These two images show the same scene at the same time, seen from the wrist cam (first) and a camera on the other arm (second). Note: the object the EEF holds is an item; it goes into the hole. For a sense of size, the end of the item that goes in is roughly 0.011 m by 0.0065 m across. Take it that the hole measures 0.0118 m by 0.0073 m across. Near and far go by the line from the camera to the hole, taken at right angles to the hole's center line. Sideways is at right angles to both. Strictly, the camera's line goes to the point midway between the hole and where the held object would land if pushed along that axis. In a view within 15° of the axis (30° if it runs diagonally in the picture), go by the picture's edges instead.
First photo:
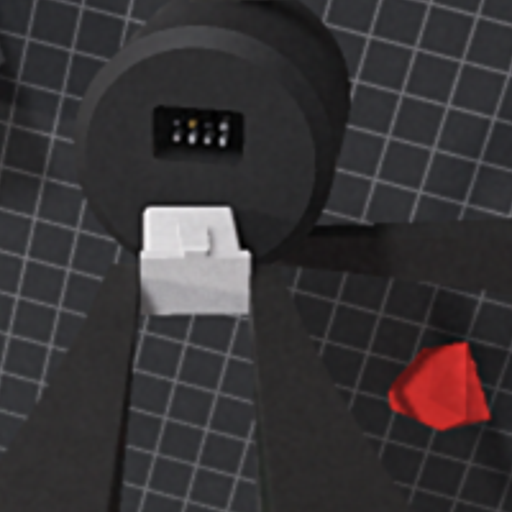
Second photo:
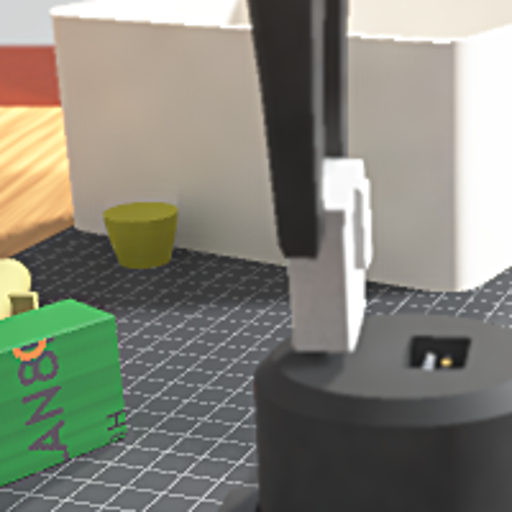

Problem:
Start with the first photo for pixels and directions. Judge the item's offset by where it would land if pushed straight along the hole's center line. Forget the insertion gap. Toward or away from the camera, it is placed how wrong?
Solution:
Too far away from the camera
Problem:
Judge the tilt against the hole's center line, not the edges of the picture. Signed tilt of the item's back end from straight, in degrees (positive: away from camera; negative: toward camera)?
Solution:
-6°
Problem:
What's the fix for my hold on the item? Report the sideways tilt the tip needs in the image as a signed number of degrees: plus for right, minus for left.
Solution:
11°
